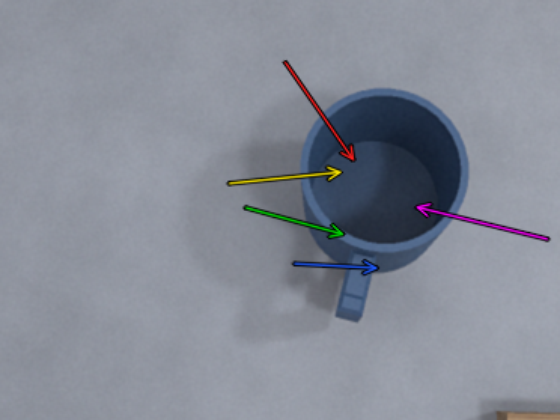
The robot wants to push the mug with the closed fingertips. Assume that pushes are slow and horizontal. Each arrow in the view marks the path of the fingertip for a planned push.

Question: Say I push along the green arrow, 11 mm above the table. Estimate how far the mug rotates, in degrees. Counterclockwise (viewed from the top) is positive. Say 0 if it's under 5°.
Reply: 22

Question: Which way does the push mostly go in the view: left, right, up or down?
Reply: right

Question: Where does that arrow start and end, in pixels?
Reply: From [245, 207] to [342, 234]
